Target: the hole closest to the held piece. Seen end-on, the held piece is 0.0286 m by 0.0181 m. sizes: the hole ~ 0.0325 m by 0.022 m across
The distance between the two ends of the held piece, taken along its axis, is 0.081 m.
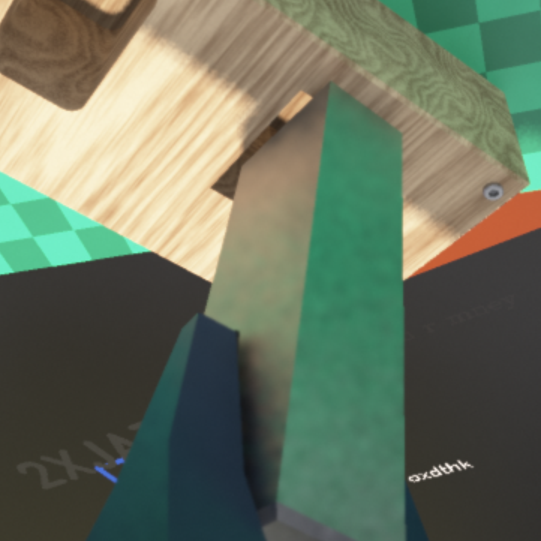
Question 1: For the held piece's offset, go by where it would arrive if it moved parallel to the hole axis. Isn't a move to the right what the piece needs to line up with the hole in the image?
No

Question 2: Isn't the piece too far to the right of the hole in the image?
Yes

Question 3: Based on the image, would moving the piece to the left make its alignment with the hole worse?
No

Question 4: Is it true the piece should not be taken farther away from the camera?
No

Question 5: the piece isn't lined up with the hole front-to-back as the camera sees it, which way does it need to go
back, away from the camera

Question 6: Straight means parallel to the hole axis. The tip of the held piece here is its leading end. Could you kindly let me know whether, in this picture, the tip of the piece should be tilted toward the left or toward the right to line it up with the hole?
The tip should be tilted toward the left.

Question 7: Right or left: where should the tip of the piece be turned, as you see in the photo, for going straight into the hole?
left
